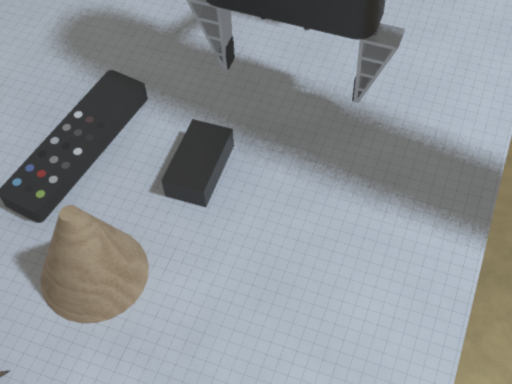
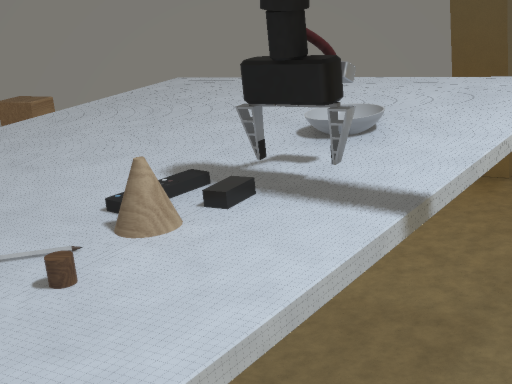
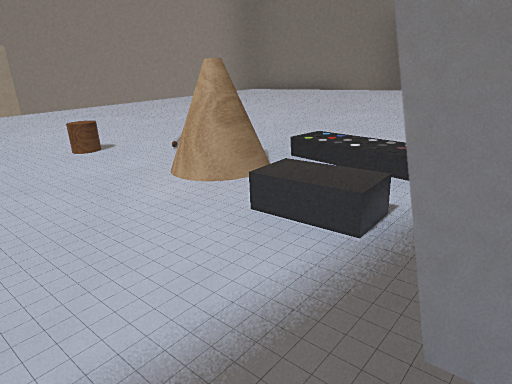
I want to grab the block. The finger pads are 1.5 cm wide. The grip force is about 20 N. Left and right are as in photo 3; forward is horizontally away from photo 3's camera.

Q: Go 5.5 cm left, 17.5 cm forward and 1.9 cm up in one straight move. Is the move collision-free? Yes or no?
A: Yes
